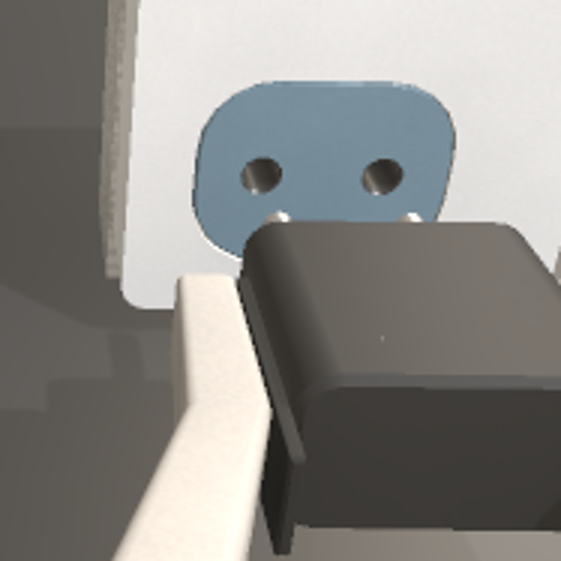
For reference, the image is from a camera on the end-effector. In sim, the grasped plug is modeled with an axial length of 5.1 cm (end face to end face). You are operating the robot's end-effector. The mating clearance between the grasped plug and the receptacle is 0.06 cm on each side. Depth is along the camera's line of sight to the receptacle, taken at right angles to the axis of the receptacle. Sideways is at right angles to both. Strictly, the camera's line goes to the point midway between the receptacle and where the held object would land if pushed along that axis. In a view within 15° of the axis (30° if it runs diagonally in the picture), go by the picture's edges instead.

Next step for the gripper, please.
It's lined up and straight, so slide it straight in.

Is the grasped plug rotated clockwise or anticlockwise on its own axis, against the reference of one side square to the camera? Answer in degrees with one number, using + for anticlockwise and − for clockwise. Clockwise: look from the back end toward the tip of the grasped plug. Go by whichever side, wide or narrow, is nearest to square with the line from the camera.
-30.1
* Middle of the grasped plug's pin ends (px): (341, 224)
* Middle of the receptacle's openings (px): (321, 176)
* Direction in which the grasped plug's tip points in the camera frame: [0.02, -0.49, 0.87]
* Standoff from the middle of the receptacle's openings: 15 mm
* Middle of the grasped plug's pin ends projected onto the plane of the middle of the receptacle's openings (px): (319, 177)
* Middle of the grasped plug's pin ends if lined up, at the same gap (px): (344, 222)
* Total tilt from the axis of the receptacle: 0.5°
